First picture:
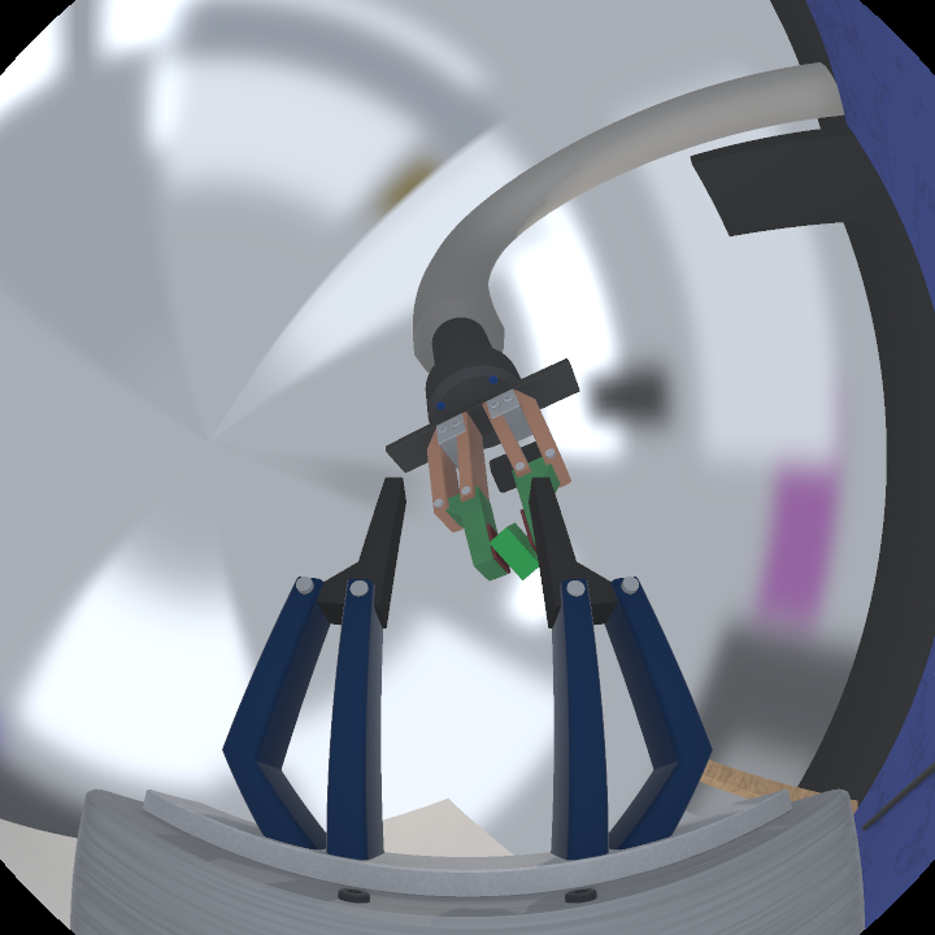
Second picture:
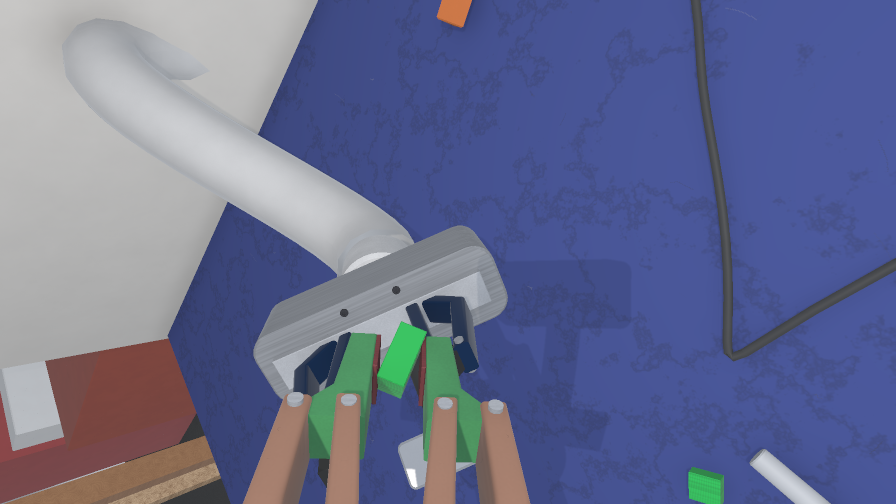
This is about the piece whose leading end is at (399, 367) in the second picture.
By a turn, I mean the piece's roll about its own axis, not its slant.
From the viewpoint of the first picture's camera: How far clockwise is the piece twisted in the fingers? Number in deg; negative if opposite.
-20
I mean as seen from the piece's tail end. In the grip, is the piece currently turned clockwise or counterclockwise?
Clockwise
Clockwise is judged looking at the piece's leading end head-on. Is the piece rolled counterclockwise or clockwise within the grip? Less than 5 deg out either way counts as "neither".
Counterclockwise
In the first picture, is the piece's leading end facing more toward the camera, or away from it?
Toward
